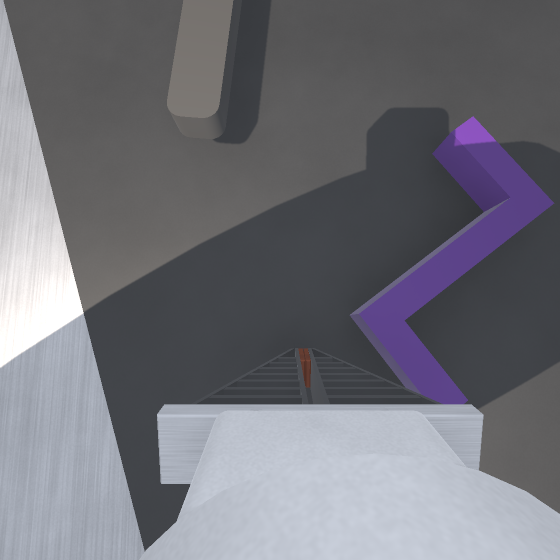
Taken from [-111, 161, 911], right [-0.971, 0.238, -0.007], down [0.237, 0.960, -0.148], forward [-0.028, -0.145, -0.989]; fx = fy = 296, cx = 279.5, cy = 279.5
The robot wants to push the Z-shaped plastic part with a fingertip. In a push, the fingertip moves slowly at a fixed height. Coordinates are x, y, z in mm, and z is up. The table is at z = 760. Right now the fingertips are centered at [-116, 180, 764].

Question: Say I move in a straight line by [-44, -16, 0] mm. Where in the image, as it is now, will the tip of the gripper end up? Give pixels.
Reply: [381, 306]

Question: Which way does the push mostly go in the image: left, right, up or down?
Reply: right

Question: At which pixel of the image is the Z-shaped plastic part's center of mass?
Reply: [447, 261]

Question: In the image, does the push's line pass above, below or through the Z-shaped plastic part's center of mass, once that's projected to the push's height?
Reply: Through it

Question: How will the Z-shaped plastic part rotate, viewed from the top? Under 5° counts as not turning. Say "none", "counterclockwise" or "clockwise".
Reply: none
